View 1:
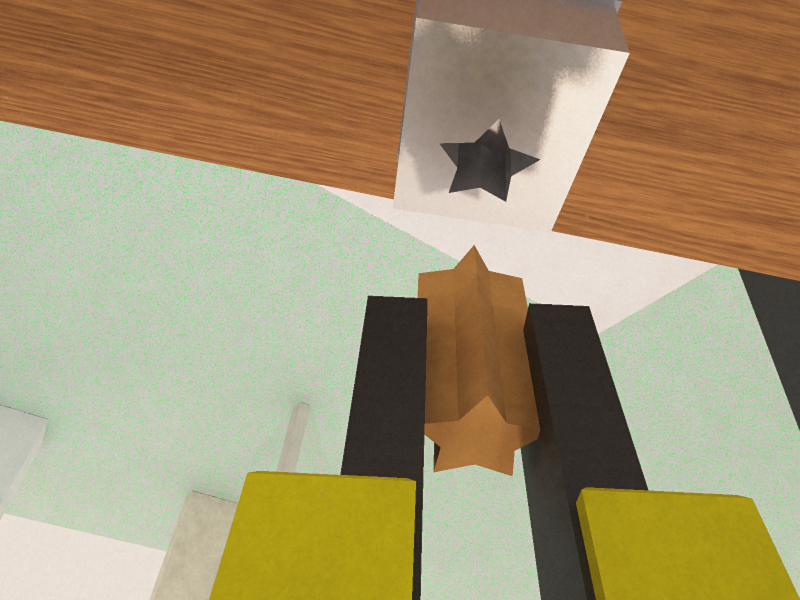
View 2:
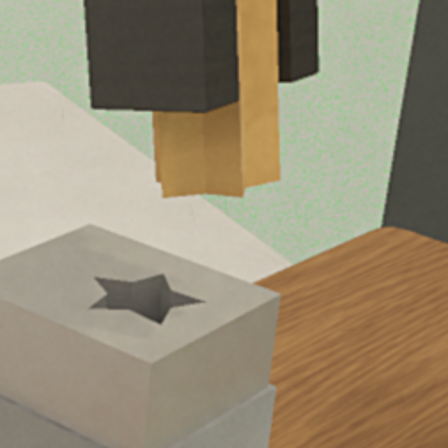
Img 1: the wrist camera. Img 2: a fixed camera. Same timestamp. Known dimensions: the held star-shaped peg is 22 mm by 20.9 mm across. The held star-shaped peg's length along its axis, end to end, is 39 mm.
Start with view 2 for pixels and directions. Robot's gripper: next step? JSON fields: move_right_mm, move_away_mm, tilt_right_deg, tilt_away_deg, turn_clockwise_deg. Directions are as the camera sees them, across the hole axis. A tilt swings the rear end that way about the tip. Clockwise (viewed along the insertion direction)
{"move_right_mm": -10.6, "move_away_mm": 8.0, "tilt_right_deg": 8, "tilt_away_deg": -8, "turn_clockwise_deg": 6}

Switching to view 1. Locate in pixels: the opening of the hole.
(486, 165)

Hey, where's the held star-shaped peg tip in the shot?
(468, 288)

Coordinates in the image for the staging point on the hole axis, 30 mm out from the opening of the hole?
(485, 261)

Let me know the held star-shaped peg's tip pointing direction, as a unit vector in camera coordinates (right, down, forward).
[0.04, -0.64, 0.77]

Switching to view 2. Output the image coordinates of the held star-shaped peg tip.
(213, 185)

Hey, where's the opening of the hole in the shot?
(142, 296)

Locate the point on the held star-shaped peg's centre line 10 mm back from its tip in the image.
(210, 128)

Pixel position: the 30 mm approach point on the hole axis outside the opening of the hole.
(155, 143)

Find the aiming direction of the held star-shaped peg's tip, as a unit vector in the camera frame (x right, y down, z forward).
[0.08, 0.95, 0.29]

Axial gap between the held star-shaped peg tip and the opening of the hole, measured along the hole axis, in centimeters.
2.60 cm

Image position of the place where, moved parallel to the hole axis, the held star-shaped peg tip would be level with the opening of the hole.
(198, 321)

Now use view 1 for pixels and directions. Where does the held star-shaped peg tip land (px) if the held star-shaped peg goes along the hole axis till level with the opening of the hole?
(471, 208)
